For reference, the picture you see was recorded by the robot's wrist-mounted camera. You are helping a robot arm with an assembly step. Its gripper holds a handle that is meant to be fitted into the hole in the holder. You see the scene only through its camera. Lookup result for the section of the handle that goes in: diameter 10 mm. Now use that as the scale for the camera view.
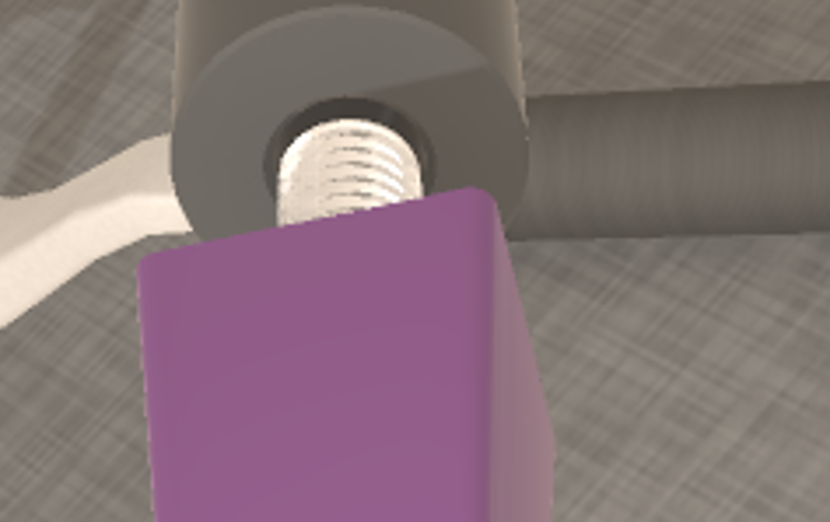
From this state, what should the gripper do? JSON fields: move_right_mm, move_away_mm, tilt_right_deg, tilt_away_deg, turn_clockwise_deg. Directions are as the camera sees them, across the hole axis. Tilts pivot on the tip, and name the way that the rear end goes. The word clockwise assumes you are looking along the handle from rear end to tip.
{"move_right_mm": 0.0, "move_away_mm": 0.0, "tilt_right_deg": 0, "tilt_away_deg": 0, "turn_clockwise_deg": 0}
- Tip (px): (350, 176)
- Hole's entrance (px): (349, 168)
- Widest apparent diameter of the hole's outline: 151 px
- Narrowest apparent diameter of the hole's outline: 125 px
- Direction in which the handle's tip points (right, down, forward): [-0.03, -0.78, 0.63]
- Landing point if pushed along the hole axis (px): (349, 168)
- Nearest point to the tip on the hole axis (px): (350, 176)
